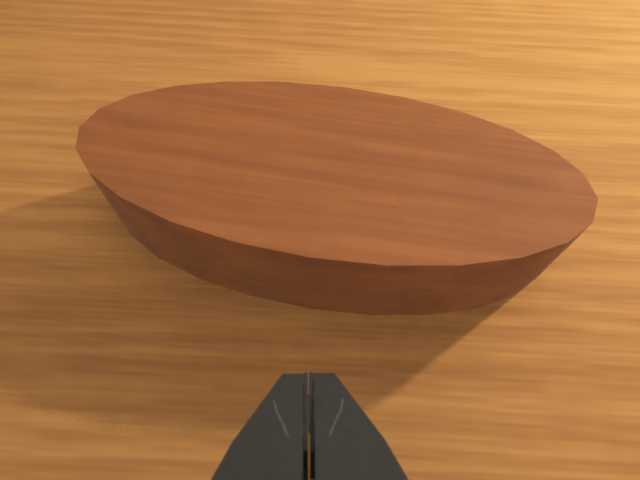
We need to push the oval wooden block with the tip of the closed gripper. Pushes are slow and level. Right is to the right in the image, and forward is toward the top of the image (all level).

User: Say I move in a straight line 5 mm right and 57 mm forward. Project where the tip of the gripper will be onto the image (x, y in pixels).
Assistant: (326, 211)

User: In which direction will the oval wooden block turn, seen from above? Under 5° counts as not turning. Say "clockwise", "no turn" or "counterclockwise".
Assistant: no turn
